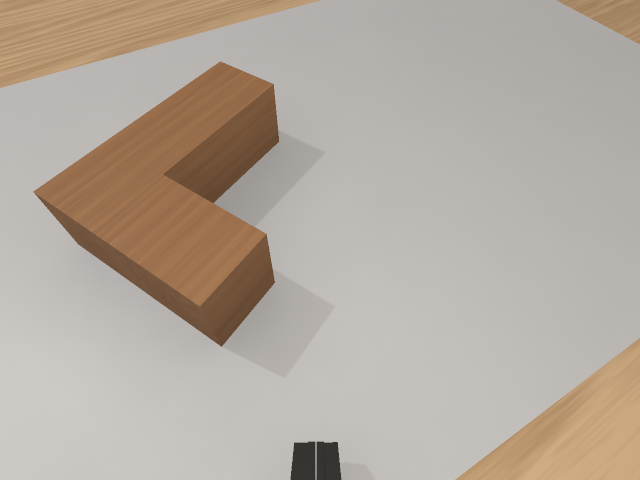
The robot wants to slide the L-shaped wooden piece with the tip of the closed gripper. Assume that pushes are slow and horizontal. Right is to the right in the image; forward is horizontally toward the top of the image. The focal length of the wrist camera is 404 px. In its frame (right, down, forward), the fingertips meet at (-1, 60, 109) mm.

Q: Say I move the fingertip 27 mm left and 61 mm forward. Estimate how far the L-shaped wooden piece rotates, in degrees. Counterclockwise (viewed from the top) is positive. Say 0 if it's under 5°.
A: 0
